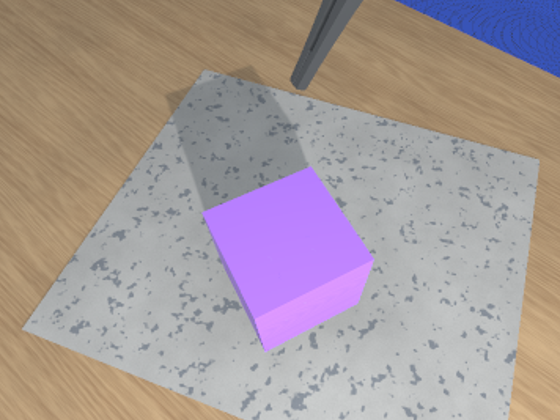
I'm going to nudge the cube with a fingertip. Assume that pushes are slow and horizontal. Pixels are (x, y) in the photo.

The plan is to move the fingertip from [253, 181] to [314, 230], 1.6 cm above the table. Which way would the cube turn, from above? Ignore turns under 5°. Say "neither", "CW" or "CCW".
CW
